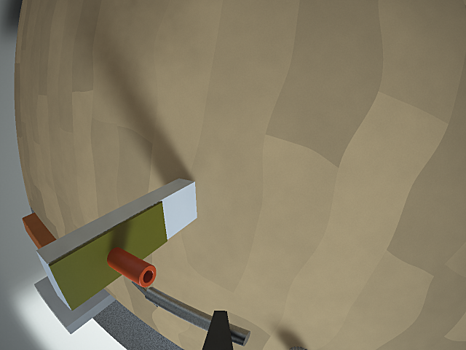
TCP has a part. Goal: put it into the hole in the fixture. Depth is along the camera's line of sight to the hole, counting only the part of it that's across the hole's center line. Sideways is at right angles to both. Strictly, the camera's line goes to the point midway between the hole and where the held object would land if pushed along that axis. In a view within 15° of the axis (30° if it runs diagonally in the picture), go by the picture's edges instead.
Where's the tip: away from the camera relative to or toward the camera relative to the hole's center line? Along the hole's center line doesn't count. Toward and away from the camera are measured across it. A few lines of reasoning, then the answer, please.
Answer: Tip at (150, 293), hole at (148, 276)
Gap along the axis ≈ 9.1 mm
Pushed straight in, it lands at (137, 286)
Its miss has a component of 4.8 px toward the camera
Scale that way ≈ 1.13 px/mm
Offset = 4.8 / 1.13 = 4.2 mm
Answer: Toward

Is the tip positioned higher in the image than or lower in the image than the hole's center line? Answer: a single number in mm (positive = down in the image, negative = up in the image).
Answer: 7.6
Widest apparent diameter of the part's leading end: 14 px
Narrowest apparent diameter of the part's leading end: 8 px
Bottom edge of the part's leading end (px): (146, 299)
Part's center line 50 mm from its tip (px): (239, 335)
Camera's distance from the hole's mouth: 13.7 cm
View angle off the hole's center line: 53°
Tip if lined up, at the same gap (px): (160, 283)
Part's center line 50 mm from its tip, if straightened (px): (239, 335)
